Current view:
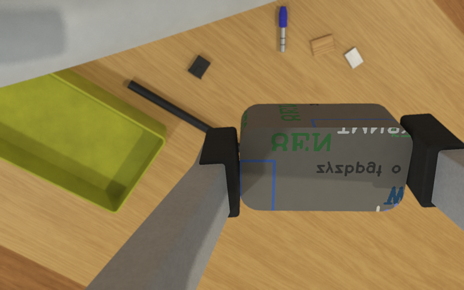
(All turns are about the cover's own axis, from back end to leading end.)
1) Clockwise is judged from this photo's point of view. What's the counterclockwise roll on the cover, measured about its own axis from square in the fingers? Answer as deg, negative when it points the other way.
-4
